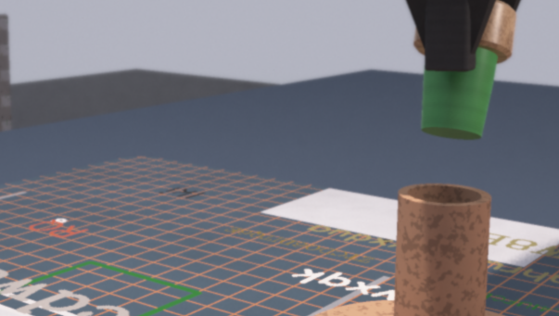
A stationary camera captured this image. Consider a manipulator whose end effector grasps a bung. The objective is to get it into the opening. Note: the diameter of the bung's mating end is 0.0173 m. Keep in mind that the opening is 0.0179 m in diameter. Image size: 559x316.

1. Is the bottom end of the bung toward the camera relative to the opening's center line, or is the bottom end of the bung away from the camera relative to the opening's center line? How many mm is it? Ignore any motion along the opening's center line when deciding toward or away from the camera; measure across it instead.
away, 4.5 mm

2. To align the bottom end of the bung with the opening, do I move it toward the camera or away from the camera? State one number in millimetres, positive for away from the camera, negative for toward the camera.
-4.5

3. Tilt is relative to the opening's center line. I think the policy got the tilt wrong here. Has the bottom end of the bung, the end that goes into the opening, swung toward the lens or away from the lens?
toward

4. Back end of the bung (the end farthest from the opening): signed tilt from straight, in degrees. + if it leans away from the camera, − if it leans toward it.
20°

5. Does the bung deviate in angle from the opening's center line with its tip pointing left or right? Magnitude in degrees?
left, 5°

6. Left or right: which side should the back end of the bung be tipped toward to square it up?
Left

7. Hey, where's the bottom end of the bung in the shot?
(451, 133)

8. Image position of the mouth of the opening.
(444, 194)

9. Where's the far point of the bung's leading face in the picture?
(449, 138)

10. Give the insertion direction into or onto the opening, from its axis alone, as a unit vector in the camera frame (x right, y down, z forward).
[-0.01, 0.99, 0.16]

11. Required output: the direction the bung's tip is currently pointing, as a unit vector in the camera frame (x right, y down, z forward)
[-0.16, 0.97, -0.16]

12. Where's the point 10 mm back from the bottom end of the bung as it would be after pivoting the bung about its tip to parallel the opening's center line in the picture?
(452, 93)

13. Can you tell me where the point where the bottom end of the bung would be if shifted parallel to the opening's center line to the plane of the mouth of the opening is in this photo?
(448, 190)

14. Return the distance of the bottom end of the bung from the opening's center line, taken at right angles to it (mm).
4.6 mm
